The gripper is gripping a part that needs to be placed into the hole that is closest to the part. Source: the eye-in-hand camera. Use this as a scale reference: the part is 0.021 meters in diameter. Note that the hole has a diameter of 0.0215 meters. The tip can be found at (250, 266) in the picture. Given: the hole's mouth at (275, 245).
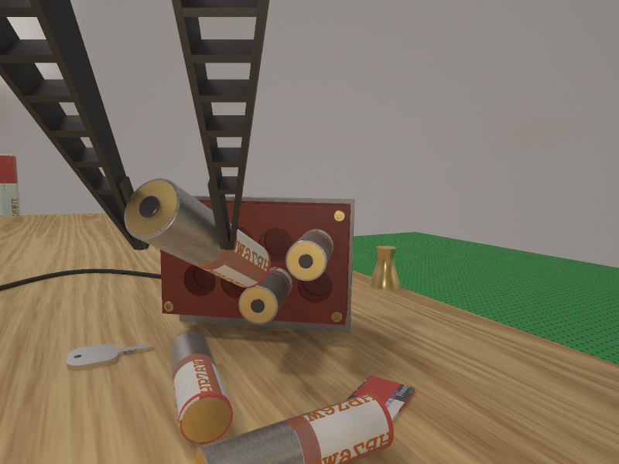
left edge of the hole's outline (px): (258, 244)
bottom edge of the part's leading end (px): (245, 288)
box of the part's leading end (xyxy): [230, 244, 271, 288]
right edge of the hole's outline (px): (293, 245)
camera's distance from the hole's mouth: 25.4 cm
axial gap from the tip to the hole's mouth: 62.3 mm
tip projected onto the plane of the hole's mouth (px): (278, 244)
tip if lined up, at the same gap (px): (247, 266)
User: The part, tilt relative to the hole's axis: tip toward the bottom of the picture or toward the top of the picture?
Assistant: down
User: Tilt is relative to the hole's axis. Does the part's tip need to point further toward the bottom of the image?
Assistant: No
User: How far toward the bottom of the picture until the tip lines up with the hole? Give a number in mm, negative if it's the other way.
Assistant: 0.4
